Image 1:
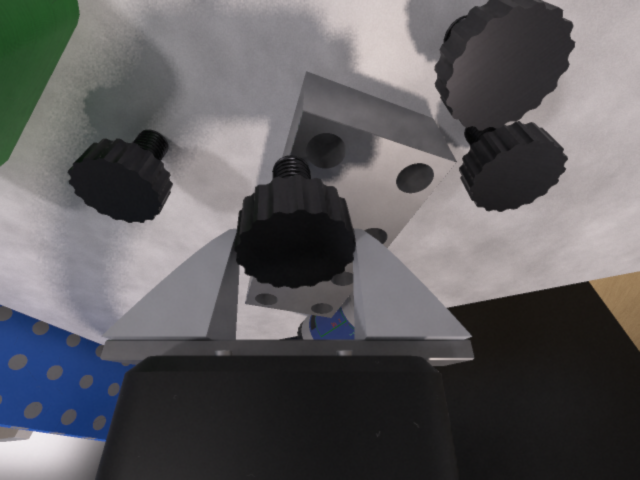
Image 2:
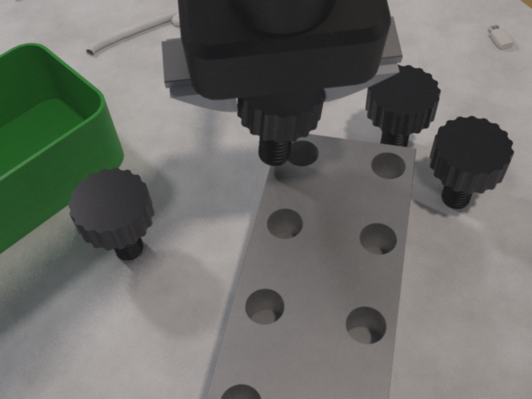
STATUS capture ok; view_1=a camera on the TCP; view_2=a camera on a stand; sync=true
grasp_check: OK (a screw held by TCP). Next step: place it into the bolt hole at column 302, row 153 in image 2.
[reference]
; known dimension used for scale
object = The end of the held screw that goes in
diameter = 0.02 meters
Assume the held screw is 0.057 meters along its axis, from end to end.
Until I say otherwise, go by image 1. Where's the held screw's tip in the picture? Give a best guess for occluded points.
[291, 170]

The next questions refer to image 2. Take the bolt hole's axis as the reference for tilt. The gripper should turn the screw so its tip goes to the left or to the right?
So the tip goes to the right.

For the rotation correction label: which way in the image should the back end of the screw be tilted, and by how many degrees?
Left, 6°

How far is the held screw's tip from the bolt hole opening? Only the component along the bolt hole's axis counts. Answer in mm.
8.8 mm

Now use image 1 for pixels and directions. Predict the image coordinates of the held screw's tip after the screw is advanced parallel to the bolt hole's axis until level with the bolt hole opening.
[292, 161]

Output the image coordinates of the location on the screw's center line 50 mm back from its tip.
[296, 241]

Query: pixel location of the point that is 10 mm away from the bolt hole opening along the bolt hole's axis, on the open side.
[326, 162]

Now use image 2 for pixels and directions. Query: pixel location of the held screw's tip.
[274, 154]

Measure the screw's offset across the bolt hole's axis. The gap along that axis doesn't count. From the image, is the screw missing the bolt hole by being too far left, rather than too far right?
Yes

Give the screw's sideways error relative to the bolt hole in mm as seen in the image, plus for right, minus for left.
-17.5 mm

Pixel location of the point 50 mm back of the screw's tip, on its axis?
[280, 95]

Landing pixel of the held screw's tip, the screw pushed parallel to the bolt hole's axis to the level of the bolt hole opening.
[274, 163]

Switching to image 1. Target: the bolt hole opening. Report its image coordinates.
[326, 151]

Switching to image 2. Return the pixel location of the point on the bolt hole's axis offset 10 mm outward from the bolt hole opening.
[302, 142]

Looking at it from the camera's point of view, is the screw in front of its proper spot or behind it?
front

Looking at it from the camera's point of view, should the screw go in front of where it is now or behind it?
behind

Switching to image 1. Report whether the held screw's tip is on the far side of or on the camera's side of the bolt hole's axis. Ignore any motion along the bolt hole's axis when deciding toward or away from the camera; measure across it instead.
Far side
